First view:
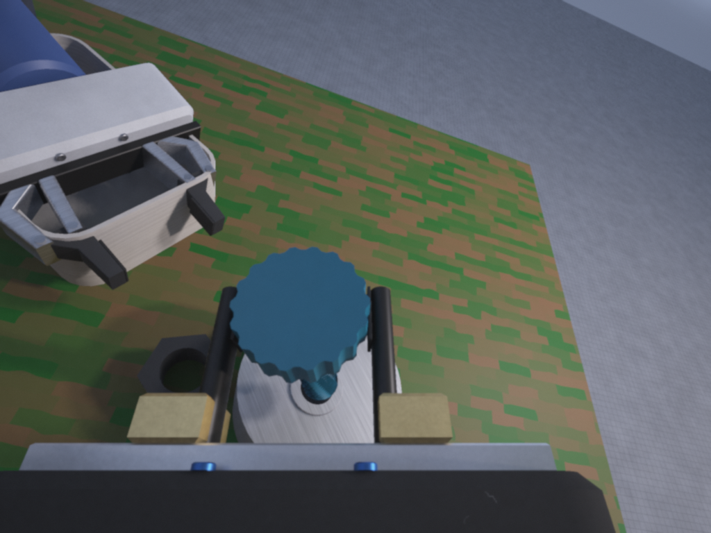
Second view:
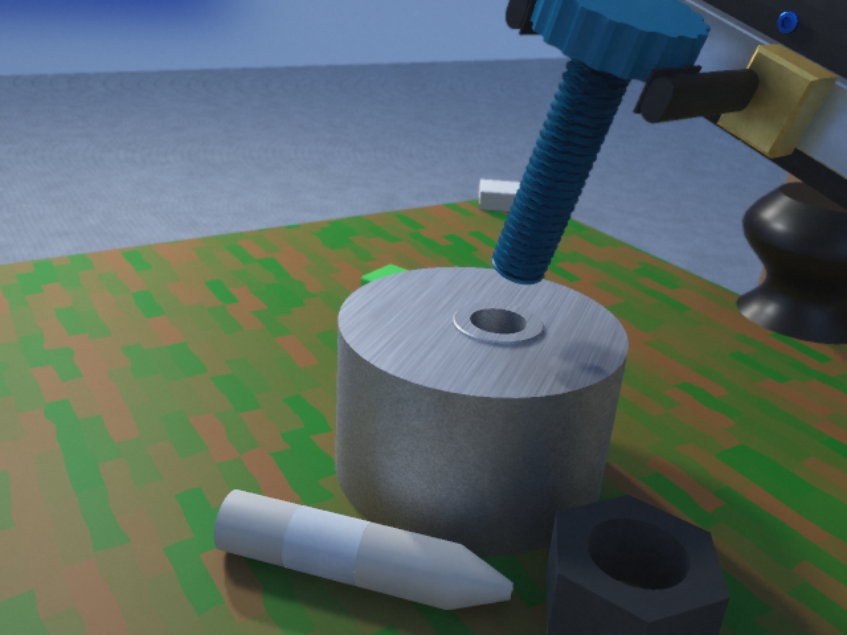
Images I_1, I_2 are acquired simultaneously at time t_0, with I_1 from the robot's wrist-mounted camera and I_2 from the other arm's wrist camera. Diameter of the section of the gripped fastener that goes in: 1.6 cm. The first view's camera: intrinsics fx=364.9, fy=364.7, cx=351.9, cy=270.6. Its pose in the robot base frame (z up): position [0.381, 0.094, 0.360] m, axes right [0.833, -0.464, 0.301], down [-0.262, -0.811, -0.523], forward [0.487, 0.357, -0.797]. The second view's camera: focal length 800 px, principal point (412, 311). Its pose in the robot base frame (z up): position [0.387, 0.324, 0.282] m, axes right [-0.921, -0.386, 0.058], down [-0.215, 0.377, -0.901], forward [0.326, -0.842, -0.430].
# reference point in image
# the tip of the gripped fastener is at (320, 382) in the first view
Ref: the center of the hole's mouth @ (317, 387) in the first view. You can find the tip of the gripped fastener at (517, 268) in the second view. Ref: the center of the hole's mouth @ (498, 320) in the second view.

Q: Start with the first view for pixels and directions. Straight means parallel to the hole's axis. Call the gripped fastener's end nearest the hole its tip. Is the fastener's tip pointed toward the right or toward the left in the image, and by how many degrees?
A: Toward the right, 17.5°
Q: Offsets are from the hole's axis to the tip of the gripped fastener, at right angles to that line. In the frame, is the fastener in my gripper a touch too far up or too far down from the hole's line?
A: down
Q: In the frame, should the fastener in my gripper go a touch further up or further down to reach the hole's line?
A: up
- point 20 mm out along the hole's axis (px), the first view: (327, 375)
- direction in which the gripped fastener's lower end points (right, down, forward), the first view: [0.00, 0.55, 0.84]
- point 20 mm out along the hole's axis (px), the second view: (505, 256)
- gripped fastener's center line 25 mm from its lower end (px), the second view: (548, 193)
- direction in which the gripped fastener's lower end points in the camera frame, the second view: [-0.24, 0.75, 0.62]
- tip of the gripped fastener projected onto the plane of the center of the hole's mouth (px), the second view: (510, 321)
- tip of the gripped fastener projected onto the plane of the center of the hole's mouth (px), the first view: (312, 392)
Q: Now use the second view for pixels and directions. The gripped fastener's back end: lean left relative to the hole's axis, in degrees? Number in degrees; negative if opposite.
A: -12.8
